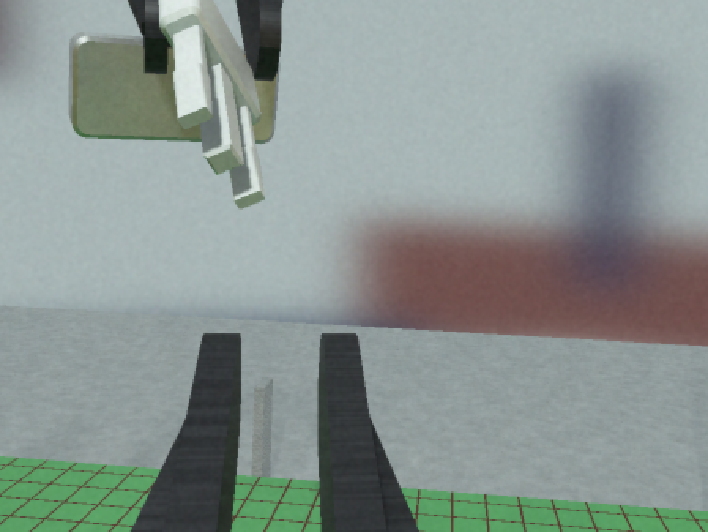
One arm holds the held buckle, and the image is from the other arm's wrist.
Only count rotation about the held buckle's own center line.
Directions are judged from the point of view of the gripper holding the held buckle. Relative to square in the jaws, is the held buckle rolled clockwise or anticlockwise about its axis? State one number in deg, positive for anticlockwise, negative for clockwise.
-31
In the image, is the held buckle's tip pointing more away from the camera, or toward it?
Toward
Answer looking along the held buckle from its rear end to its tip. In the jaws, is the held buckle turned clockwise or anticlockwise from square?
Clockwise
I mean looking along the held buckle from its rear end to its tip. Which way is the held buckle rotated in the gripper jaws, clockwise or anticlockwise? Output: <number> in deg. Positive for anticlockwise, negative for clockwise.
-31
